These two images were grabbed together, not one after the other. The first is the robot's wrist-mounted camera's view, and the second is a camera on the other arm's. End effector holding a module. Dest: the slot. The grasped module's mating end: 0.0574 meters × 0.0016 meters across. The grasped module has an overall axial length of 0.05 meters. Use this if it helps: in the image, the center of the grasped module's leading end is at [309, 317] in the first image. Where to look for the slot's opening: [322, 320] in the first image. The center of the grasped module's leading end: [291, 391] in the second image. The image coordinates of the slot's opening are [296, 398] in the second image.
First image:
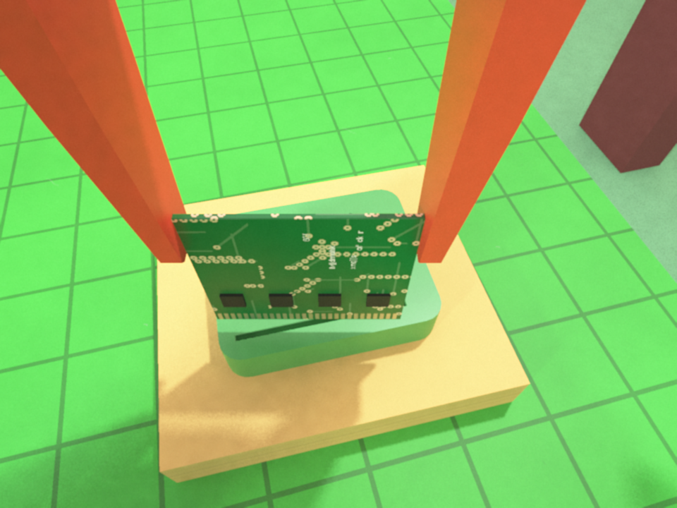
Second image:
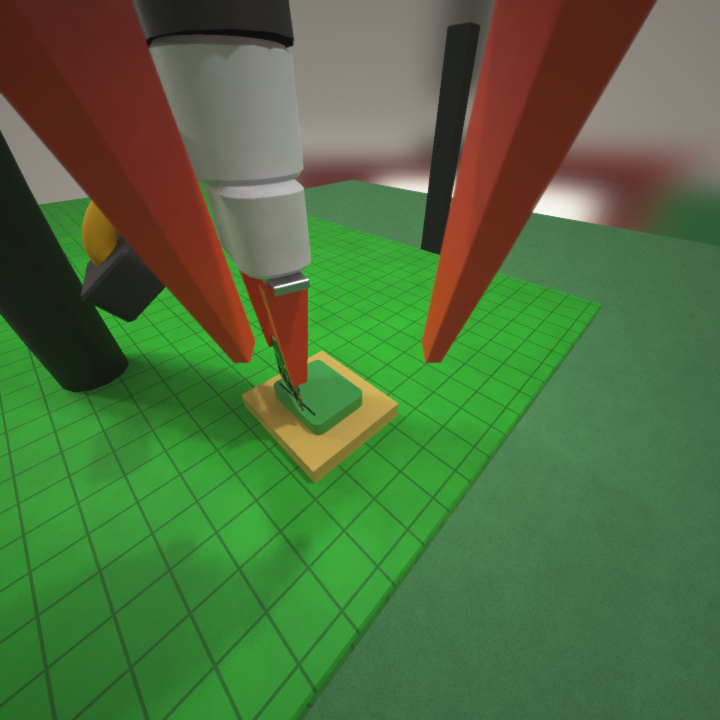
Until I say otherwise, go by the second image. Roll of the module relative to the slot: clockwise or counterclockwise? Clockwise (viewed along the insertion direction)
clockwise
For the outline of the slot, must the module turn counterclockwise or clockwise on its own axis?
counterclockwise
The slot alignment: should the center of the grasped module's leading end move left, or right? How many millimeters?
right, 3.8 mm
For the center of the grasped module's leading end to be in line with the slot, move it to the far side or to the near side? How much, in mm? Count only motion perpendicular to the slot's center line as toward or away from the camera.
near side, 3.2 mm
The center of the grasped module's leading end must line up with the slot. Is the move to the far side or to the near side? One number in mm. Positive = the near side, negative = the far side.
3.2
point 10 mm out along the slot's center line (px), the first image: [321, 305]
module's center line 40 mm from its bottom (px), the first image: [301, 241]
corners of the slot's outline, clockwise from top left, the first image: [236, 334], [403, 300], [405, 305], [237, 340]
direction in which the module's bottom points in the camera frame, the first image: [0.00, 0.57, 0.82]
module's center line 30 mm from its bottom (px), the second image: [285, 367]
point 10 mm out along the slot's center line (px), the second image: [295, 391]
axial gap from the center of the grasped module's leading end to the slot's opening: 7.5 mm
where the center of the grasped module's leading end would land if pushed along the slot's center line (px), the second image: [292, 397]
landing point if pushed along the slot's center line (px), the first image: [310, 327]
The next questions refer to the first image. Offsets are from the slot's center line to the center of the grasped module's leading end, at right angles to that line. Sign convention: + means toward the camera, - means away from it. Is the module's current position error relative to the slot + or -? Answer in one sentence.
The error is +.
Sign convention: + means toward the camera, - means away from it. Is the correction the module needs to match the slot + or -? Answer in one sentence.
The correction is -.
